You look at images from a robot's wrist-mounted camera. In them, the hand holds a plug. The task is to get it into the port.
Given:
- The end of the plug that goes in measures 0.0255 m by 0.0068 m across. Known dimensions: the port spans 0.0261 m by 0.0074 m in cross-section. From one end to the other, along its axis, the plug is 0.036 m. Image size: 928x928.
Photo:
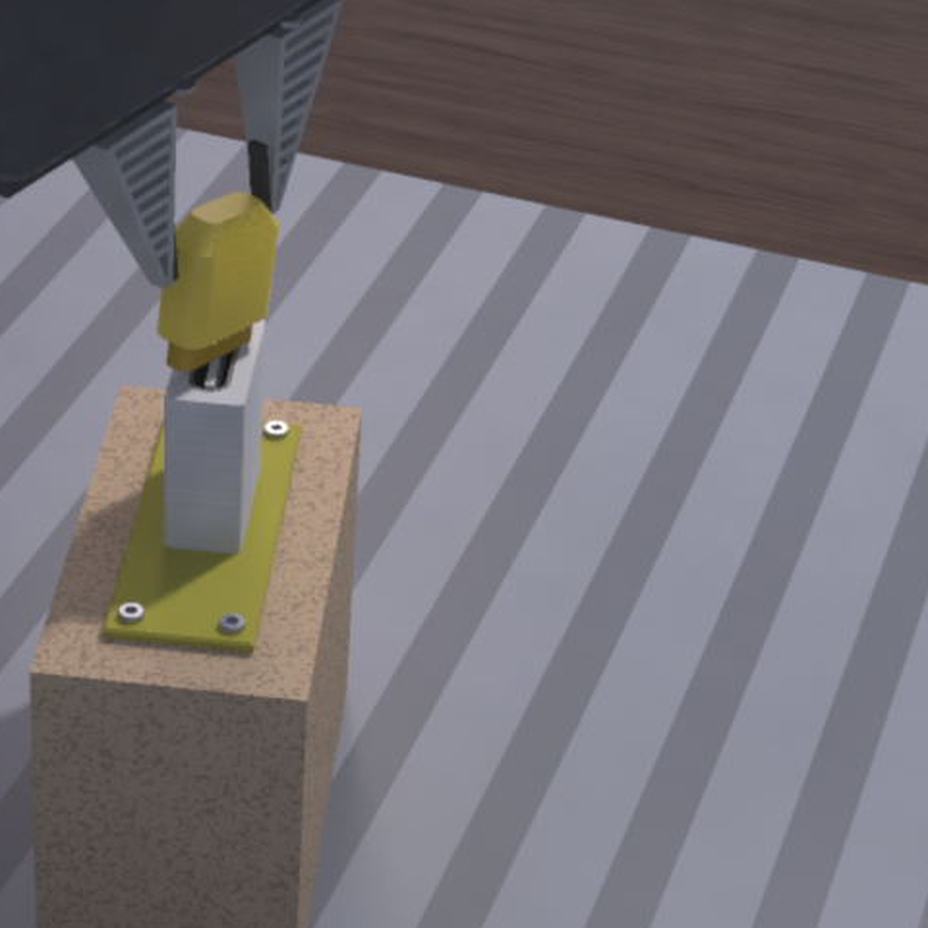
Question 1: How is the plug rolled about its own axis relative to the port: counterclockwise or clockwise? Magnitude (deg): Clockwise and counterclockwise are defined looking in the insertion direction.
clockwise, 32 degrees
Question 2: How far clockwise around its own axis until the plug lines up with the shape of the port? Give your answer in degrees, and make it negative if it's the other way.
-32
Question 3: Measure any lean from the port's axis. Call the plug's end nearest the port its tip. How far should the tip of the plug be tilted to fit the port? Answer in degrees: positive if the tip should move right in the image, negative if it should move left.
+5°
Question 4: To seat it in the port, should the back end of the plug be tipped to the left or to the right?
left
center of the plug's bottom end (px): (209, 351)
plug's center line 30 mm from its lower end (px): (223, 232)
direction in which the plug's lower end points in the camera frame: [-0.11, 0.86, 0.50]
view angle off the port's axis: 57 degrees
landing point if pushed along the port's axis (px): (208, 357)
